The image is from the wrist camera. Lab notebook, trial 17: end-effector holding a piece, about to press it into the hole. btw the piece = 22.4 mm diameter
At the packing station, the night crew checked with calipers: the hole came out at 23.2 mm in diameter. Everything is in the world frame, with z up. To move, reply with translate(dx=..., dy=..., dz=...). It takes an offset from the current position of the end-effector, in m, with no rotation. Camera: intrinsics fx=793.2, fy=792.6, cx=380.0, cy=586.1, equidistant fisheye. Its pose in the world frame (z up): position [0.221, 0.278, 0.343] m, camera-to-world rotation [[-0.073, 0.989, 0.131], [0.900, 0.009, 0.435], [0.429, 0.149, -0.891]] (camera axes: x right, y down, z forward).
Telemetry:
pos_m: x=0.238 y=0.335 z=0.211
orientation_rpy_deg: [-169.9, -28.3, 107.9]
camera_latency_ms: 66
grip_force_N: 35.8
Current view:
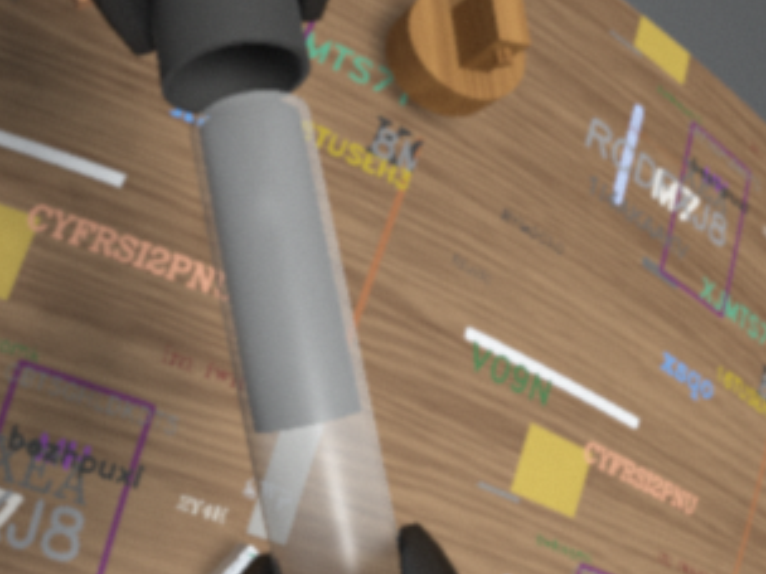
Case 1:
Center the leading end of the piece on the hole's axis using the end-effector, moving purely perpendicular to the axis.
translate(dx=0.000, dy=-0.006, dz=0.014)
